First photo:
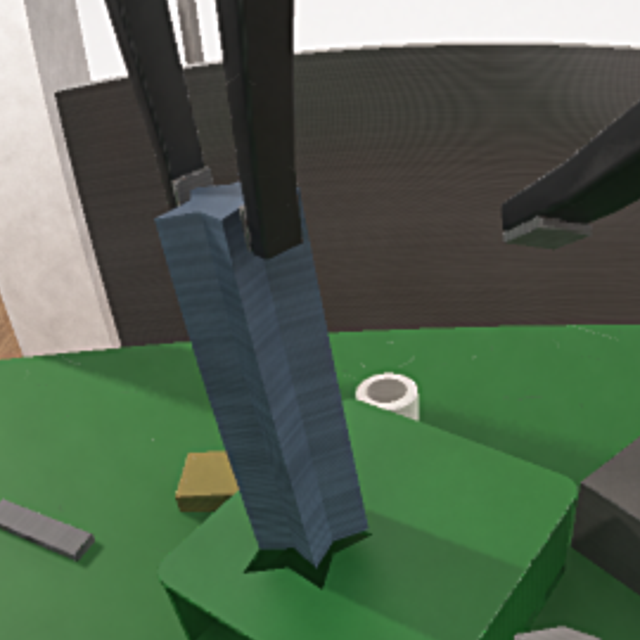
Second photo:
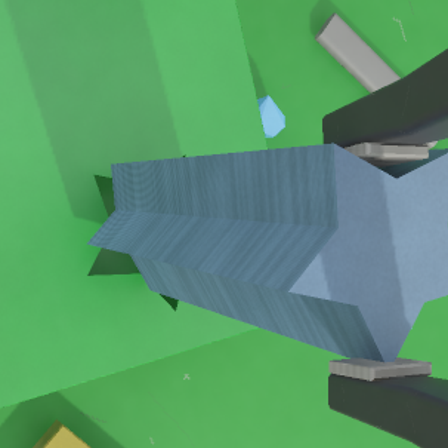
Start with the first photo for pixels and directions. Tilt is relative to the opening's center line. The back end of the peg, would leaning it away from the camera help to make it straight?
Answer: No
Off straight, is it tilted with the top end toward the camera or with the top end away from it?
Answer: Top away
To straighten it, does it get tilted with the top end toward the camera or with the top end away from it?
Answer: Top toward
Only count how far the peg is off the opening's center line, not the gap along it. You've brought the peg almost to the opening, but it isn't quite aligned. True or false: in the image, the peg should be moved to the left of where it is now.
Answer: True
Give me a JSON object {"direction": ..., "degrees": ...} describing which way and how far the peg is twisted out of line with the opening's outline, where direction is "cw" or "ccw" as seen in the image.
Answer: {"direction": "cw", "degrees": 12.7}
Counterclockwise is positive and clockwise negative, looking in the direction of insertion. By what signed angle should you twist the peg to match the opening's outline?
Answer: +12.7°
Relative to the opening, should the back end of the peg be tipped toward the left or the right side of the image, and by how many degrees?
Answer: Toward the right side, 3.5 degrees
